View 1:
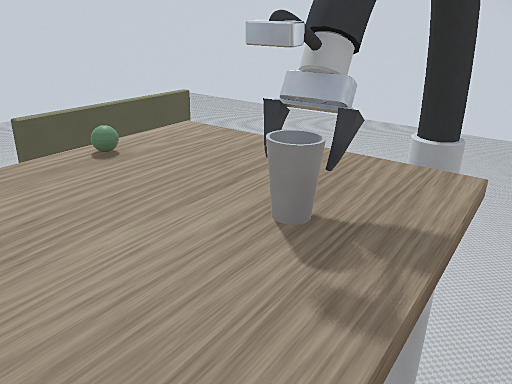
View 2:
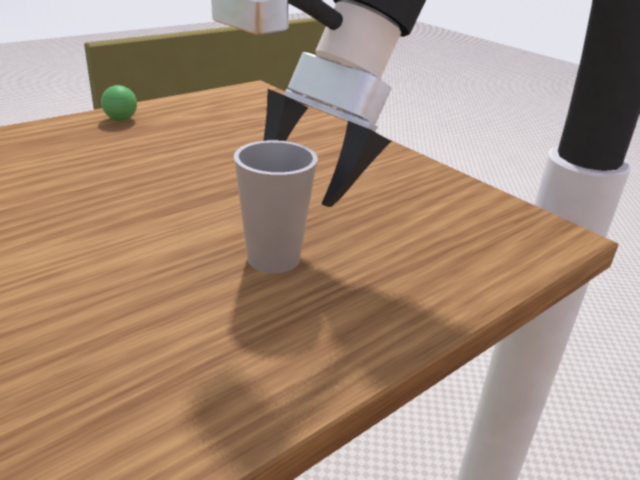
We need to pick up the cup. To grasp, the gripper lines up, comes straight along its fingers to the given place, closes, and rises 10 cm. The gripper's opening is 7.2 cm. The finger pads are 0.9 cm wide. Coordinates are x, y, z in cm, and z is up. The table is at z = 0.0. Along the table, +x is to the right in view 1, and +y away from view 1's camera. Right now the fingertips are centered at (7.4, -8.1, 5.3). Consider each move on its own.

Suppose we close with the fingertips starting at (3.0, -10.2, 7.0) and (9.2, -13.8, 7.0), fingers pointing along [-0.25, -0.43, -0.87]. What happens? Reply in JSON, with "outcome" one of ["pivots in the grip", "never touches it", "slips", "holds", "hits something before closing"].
{"outcome": "holds"}

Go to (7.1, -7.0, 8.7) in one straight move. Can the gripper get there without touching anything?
Yes.

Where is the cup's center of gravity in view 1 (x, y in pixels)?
(293, 179)

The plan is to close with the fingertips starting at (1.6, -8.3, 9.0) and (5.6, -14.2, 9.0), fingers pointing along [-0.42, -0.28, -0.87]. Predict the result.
A finger hits the cup on the way in.

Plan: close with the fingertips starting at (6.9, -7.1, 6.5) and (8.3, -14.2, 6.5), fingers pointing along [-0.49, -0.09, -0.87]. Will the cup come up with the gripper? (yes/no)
yes
